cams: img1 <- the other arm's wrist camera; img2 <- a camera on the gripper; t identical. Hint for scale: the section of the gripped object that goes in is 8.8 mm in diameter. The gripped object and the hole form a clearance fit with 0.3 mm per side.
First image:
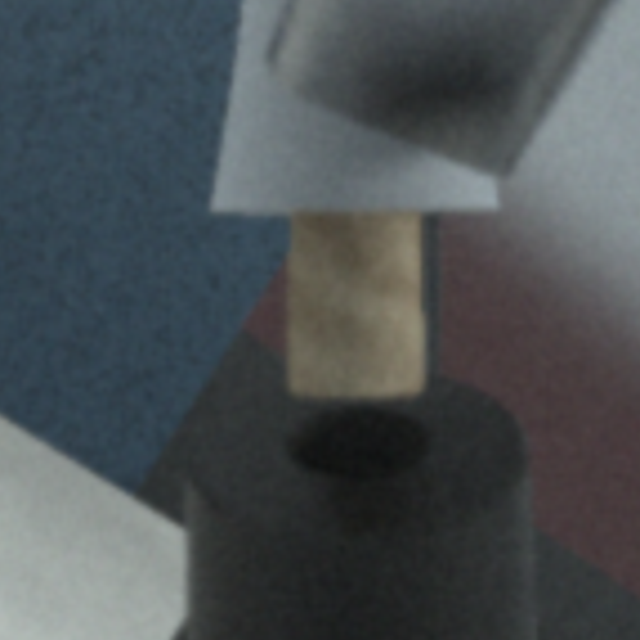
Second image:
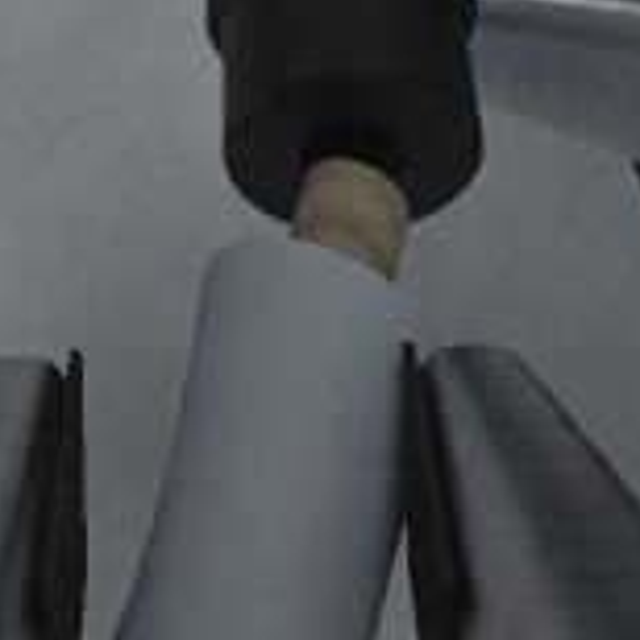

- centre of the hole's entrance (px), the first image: [358, 441]
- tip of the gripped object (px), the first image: [355, 391]
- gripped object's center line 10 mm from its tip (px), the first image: [355, 217]
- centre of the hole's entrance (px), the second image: [354, 157]
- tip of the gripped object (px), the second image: [357, 196]
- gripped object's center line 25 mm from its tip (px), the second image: [266, 560]
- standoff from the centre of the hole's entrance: 3.0 mm
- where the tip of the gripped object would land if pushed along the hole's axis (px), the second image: [354, 158]
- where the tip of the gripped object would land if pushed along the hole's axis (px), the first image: [356, 441]
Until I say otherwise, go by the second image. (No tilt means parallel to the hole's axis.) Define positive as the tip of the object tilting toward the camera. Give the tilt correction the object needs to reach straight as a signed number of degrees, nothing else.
4
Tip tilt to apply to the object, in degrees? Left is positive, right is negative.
+19°
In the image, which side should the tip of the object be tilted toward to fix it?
Left
